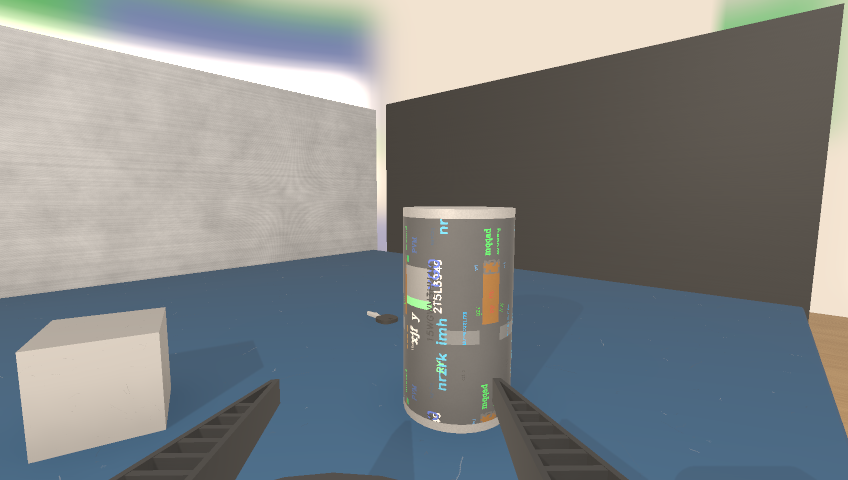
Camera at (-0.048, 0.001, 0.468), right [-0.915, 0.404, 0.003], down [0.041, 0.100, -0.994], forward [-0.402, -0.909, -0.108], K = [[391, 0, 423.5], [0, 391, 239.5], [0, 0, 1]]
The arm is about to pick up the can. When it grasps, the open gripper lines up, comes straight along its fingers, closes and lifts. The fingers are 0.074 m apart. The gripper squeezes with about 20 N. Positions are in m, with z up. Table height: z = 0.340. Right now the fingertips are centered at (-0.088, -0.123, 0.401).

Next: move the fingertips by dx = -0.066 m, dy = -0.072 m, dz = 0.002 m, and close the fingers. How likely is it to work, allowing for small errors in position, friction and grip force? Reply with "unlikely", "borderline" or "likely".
borderline

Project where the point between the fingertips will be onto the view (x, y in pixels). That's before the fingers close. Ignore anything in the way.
(455, 308)

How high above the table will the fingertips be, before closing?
0.063 m

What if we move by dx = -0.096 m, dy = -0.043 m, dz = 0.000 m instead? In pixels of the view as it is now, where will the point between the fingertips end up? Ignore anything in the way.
(528, 320)

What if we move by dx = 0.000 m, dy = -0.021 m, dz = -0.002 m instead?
(369, 371)

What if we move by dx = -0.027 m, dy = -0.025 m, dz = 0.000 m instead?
(427, 352)

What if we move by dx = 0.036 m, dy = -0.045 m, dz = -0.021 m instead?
(273, 405)

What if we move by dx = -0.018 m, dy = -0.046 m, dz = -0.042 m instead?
(391, 422)

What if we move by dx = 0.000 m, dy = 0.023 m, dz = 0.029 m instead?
(411, 330)

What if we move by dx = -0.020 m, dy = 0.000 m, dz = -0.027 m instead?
(437, 447)

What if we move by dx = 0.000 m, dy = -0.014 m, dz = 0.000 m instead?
(375, 374)
